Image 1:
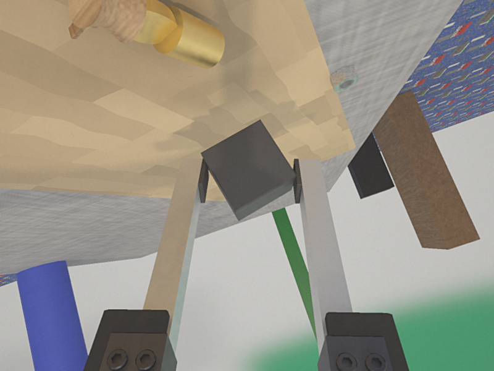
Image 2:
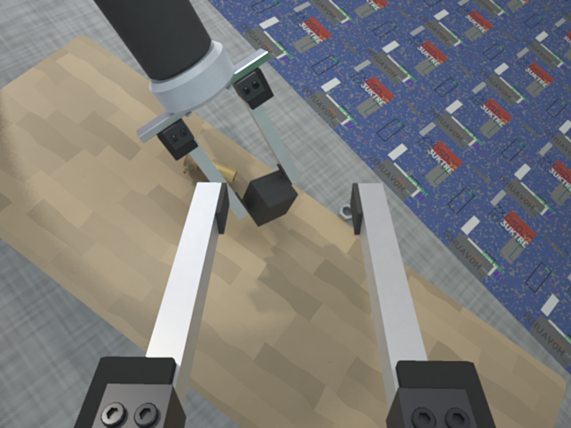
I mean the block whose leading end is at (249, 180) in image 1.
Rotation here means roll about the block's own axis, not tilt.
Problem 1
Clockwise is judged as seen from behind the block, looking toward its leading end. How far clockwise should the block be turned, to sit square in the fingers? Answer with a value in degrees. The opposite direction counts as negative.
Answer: +31
